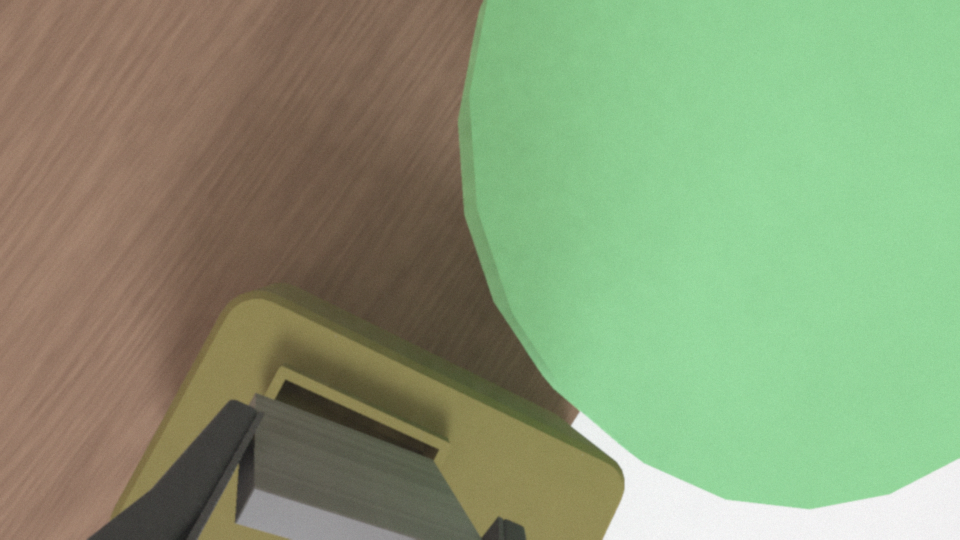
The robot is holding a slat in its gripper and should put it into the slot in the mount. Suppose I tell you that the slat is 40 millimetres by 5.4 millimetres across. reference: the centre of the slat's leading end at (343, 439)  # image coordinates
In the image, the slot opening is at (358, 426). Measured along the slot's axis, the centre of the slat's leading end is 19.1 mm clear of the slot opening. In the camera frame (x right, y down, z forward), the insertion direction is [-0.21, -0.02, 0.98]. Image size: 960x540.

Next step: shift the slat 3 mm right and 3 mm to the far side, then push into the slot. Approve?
Not yet. Tilt the slat's rear end 9° left and 7° to the near side, pivoting on its leading end. Then make that move, and guide it straight in.
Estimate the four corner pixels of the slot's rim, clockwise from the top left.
(285, 379), (439, 449), (428, 470), (273, 401)
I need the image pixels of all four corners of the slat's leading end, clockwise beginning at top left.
(255, 392), (433, 459), (421, 482), (241, 417)
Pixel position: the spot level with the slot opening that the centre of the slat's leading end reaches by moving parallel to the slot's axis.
(345, 414)
